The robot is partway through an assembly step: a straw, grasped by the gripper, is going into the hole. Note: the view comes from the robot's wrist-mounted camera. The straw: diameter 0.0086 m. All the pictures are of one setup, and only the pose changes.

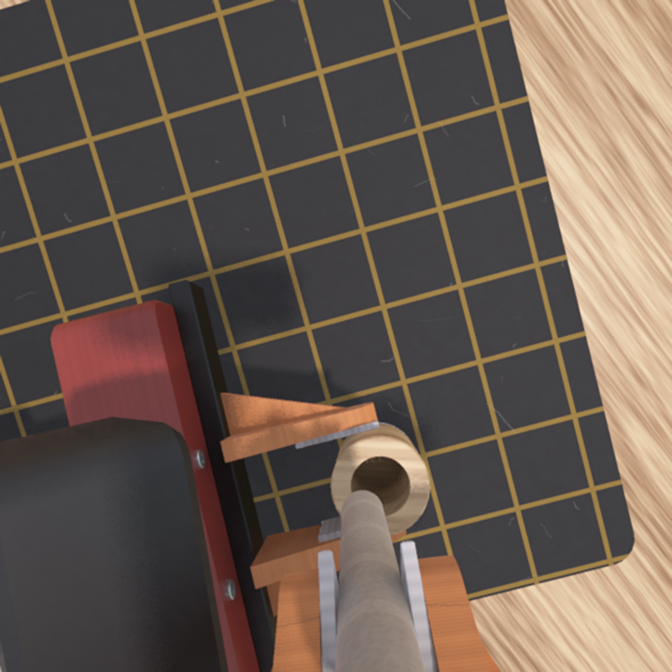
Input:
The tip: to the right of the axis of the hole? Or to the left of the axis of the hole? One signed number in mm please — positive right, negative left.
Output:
-4.4

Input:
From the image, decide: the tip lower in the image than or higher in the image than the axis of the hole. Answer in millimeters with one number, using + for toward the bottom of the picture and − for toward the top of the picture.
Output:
0.4

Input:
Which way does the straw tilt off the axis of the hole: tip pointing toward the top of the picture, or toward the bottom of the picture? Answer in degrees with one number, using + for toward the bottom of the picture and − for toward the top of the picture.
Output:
0

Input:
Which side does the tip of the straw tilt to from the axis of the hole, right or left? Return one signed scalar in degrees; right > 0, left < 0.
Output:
-2

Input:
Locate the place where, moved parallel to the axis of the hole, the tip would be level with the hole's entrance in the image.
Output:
[362, 488]

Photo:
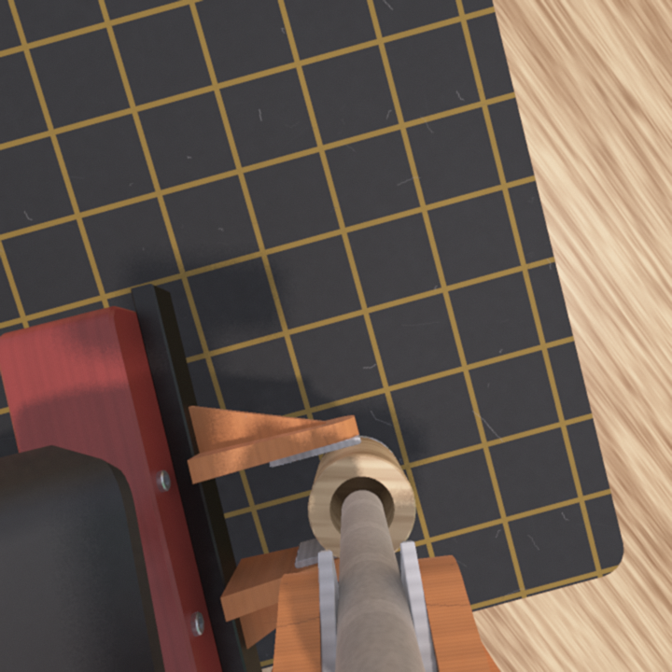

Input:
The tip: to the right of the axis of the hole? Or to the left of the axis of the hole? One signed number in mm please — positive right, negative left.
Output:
-0.2

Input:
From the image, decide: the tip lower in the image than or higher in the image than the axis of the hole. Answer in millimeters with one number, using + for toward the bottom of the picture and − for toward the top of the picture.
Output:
-2.4

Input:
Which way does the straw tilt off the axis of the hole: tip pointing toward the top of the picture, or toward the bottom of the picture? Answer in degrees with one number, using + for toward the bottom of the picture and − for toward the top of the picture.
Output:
0

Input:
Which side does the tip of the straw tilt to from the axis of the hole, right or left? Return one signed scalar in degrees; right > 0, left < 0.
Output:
0

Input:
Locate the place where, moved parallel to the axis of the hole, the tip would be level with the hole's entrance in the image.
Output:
[361, 498]

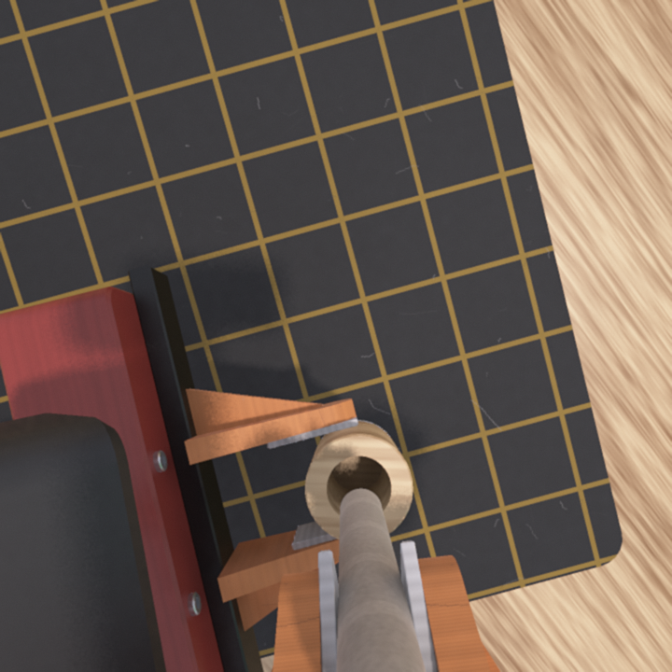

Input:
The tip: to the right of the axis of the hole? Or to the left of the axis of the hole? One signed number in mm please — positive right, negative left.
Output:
0.1

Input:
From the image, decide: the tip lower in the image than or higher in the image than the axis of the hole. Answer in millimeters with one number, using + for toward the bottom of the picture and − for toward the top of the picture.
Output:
1.9

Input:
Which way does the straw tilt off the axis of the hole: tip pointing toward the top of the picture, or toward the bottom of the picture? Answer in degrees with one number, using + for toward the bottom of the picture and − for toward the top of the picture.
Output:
-1

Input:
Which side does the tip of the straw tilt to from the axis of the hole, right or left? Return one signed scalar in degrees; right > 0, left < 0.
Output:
0

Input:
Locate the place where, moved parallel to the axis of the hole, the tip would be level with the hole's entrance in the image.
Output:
[359, 497]

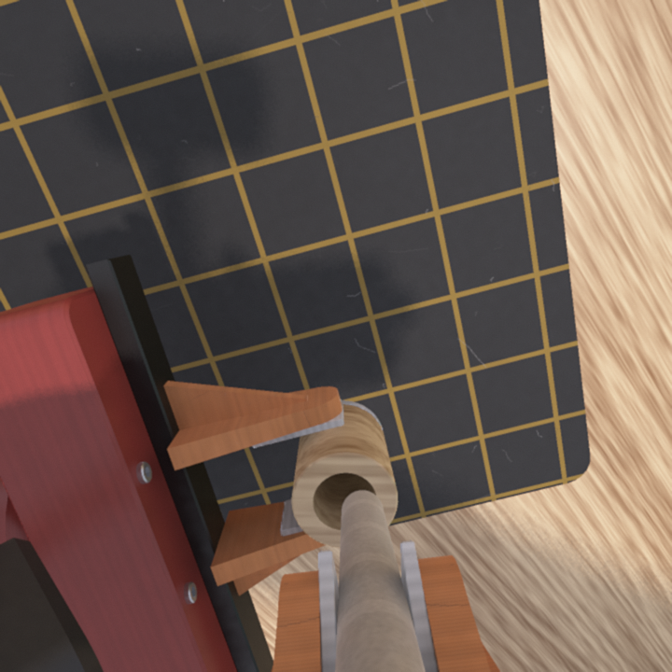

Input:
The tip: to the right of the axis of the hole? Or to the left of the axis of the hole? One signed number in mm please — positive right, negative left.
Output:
3.6

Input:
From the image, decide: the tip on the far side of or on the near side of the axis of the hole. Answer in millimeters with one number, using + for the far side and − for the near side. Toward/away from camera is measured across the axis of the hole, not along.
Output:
-4.5

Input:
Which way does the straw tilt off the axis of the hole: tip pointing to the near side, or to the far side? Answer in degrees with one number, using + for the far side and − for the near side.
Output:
17

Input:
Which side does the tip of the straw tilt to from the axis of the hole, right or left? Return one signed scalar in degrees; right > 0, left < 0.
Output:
0

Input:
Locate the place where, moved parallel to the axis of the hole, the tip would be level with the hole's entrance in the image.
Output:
[359, 482]

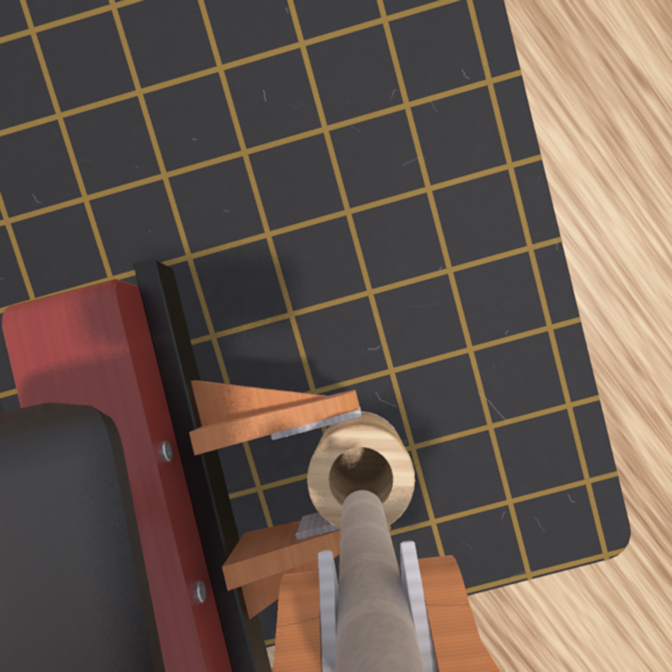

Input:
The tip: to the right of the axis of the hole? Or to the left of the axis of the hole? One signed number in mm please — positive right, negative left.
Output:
0.3

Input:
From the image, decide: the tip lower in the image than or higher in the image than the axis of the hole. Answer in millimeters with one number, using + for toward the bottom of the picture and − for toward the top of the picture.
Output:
4.1

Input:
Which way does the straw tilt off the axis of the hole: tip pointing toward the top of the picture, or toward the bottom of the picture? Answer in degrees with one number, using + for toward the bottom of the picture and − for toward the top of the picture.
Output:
1

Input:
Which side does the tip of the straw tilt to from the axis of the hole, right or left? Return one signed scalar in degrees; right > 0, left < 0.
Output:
-1

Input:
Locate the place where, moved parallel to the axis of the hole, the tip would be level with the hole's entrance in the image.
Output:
[362, 497]

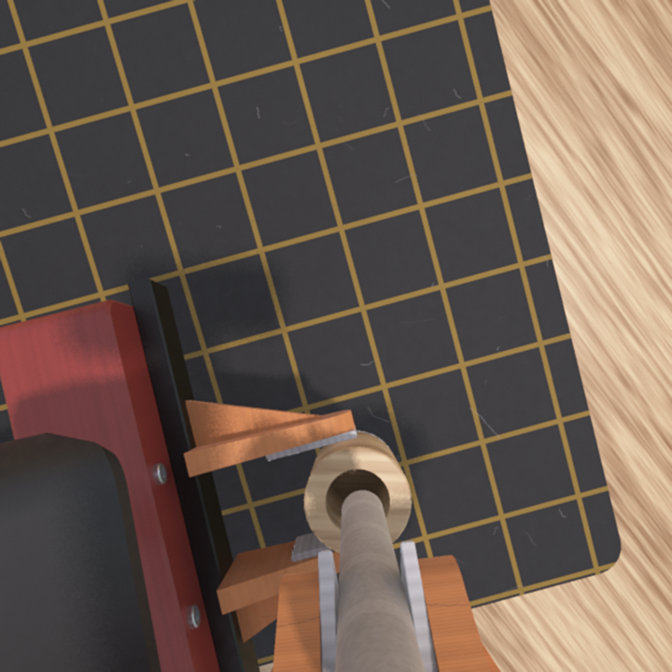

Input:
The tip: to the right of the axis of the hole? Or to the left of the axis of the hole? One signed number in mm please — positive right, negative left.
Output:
0.7

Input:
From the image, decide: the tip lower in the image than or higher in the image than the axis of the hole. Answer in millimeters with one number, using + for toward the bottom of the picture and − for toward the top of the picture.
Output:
-0.8

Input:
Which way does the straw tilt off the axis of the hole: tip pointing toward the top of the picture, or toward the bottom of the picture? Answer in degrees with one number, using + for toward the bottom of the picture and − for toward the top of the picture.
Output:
0

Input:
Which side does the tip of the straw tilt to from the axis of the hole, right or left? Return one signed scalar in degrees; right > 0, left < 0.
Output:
0

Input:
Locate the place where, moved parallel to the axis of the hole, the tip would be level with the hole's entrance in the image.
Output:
[361, 498]

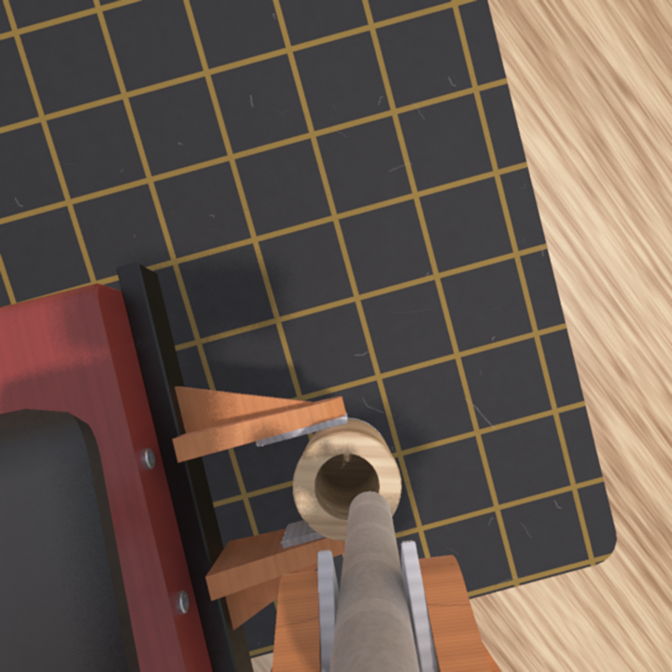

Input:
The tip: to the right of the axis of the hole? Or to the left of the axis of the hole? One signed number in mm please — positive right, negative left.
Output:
4.7

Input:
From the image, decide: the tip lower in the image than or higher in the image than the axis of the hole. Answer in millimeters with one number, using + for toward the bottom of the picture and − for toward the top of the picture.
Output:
3.2

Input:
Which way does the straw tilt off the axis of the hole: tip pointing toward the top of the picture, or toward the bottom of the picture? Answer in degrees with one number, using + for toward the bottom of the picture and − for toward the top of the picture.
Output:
0

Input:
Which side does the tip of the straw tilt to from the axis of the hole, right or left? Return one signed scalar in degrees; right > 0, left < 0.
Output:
2

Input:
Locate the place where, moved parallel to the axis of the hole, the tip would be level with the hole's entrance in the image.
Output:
[367, 500]

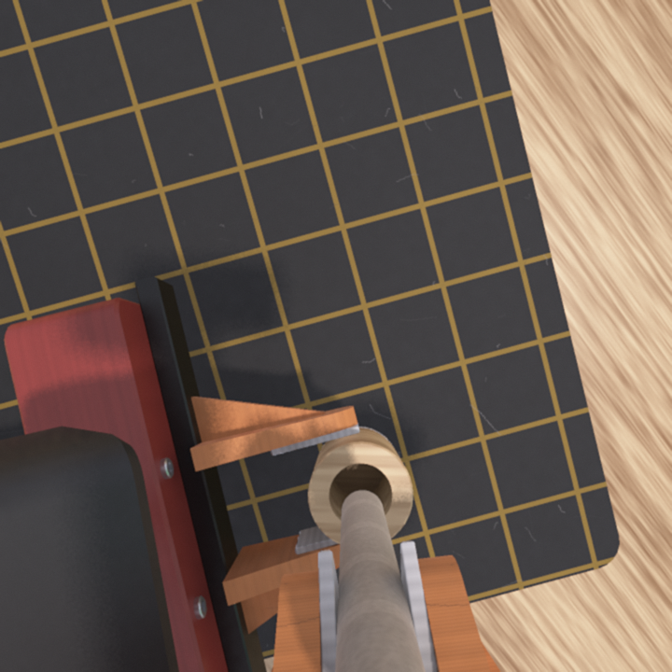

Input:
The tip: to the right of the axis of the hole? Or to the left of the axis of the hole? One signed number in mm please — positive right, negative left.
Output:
0.0

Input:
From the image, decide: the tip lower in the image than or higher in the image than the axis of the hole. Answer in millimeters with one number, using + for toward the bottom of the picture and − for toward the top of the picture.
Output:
0.0

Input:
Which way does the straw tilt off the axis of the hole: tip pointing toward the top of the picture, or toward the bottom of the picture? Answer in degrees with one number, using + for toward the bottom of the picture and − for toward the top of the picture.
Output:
0

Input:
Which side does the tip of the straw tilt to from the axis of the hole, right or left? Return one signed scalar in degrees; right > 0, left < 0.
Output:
0

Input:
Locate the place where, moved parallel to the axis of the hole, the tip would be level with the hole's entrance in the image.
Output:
[360, 495]
